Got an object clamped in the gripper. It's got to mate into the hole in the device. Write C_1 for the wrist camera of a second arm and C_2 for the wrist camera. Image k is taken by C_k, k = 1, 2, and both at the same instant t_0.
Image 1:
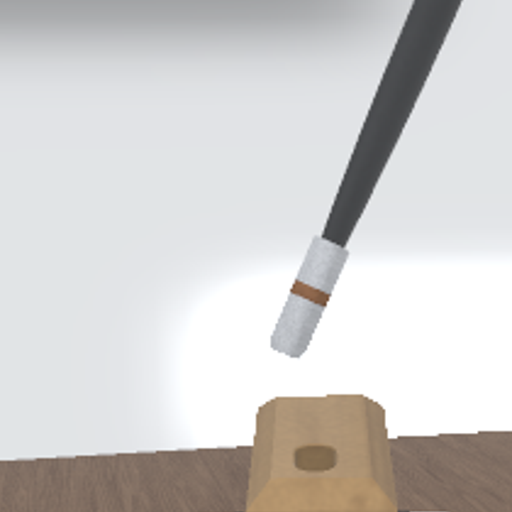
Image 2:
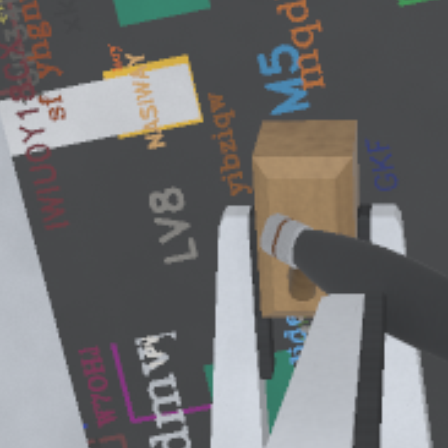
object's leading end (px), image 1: (284, 353)
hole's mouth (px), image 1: (315, 457)
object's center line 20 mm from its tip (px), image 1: (362, 175)
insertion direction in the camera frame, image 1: [0.01, 0.93, 0.36]
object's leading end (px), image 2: (271, 232)
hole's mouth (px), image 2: (302, 282)
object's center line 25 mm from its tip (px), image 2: (336, 264)
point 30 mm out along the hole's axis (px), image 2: (282, 402)
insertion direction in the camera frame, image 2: [0.01, -0.38, 0.92]
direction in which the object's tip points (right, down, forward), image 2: [-0.41, -0.08, 0.91]
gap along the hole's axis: 7 mm
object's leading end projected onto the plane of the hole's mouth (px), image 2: (276, 211)
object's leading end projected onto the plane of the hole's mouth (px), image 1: (285, 412)
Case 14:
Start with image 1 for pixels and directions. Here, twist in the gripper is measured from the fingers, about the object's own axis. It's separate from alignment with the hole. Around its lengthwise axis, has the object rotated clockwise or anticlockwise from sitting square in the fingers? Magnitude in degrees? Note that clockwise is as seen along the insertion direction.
19.5° clockwise
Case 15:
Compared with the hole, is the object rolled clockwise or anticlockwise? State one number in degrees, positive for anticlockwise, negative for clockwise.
-23.2
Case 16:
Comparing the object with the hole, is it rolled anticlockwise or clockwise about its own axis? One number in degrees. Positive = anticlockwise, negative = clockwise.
-23.2
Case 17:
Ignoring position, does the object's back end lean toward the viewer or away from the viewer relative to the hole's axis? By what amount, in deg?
16.7° away
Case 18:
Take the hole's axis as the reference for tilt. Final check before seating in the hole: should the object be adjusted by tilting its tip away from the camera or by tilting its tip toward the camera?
It should be adjusted by tilting its tip 16.7° away from the camera.
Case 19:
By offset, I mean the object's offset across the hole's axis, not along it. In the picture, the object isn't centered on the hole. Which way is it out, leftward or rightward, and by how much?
Leftward, 3 mm
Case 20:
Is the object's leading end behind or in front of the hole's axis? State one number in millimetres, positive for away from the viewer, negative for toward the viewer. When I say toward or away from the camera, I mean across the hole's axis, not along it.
+12
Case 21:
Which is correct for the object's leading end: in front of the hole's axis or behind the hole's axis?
behind
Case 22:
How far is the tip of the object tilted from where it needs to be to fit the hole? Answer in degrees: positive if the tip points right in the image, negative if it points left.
-24.7°
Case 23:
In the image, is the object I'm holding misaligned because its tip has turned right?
No
